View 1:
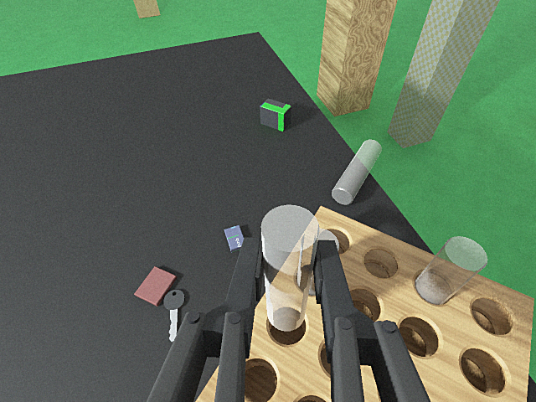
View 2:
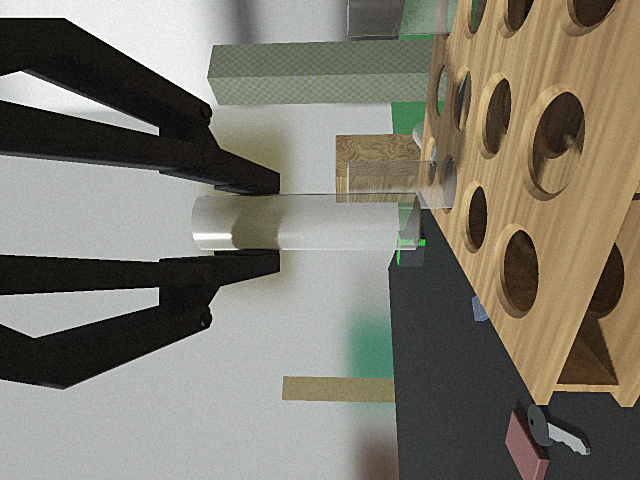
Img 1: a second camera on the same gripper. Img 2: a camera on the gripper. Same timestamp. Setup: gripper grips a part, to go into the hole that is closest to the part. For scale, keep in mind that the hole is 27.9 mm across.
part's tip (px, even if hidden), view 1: (286, 312)
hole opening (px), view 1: (287, 324)
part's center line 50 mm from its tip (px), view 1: (287, 277)
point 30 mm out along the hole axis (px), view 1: (288, 309)
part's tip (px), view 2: (416, 221)
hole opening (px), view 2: (472, 217)
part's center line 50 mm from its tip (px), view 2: (304, 222)
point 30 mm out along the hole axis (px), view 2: (403, 217)
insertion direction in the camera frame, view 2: [1.00, 0.00, -0.05]
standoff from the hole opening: 24 mm
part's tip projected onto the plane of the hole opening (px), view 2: (472, 221)
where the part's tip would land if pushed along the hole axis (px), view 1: (285, 323)
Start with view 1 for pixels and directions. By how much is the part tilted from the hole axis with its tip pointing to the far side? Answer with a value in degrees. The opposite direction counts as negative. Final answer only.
-1.9
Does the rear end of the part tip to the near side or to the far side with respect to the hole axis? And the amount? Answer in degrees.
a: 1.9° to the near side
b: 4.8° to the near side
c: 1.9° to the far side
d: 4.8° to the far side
c
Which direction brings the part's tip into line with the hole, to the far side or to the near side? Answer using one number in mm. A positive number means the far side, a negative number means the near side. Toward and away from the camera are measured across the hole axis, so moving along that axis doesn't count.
0
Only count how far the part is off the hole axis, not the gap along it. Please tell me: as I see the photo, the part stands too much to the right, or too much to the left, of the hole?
Too much to the left
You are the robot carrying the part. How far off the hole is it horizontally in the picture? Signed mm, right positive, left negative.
-2 mm
